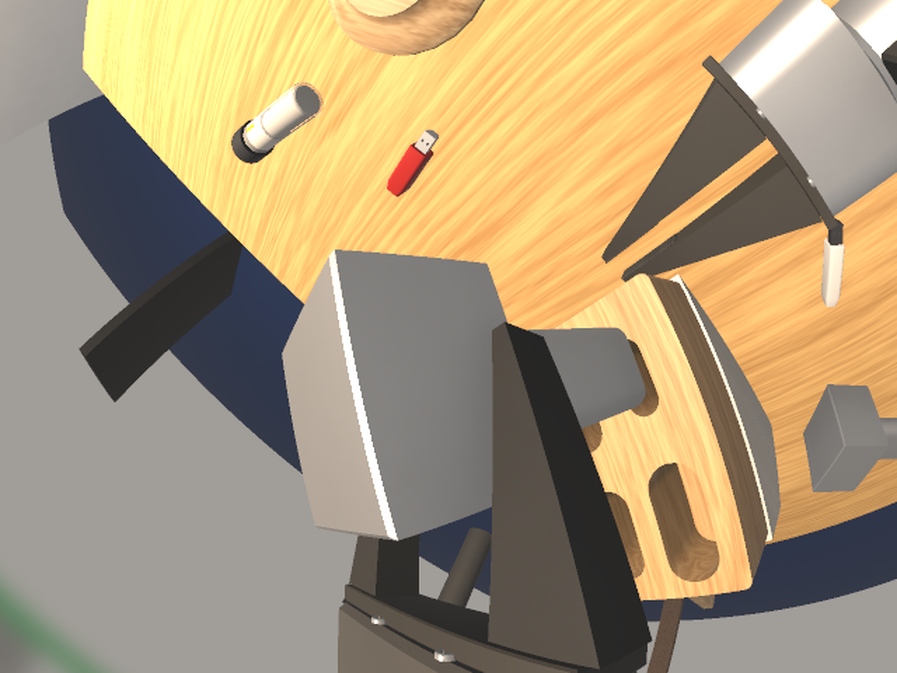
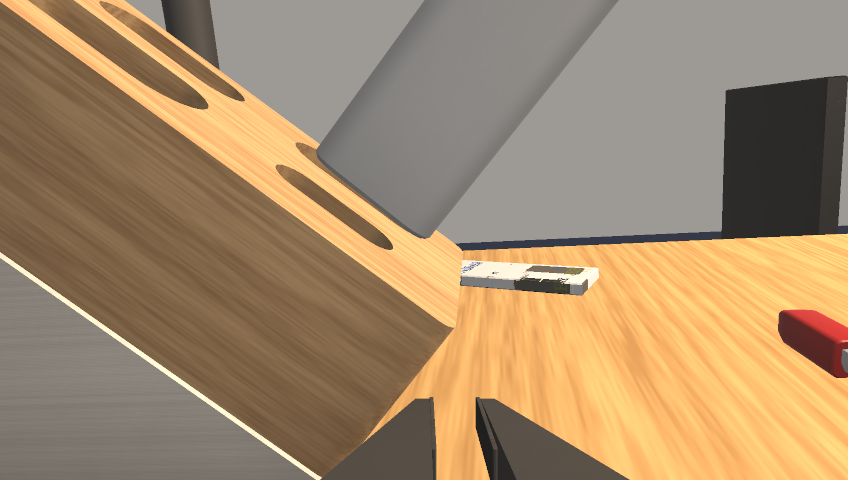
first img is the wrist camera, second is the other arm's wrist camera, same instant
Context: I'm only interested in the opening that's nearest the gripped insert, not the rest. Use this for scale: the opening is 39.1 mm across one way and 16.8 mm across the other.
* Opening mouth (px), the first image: (634, 377)
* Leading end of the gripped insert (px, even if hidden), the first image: (622, 367)
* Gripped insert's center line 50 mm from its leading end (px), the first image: (558, 380)
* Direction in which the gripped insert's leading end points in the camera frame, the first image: [0.81, -0.03, 0.59]
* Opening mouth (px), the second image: (335, 206)
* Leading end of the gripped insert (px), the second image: (371, 196)
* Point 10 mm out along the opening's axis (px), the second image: (355, 177)
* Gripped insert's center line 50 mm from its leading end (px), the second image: (487, 44)
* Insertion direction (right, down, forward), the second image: [-0.59, 0.78, 0.21]
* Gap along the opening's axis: 8.3 mm
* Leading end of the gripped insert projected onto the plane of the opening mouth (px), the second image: (354, 220)
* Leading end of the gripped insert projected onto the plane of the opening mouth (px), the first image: (630, 365)

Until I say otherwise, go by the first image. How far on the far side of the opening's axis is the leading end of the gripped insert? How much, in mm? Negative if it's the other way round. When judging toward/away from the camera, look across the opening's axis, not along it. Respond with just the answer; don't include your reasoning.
0.5

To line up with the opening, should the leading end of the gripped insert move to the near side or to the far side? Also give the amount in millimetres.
Near side, 0.5 mm

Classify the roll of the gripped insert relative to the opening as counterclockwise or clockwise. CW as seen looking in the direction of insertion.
Clockwise

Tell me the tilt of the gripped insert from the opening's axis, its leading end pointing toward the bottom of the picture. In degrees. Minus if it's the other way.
1.5

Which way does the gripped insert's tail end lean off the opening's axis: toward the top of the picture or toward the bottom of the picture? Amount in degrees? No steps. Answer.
Up, 1.5°

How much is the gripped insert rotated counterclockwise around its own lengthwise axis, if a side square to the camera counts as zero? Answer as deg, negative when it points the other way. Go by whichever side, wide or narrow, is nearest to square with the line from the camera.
10.7

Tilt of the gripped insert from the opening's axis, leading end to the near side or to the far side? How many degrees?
Near side, 1.6°

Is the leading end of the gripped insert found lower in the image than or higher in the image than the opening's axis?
Higher

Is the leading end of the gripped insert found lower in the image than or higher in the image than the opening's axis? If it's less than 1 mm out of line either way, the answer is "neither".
Higher
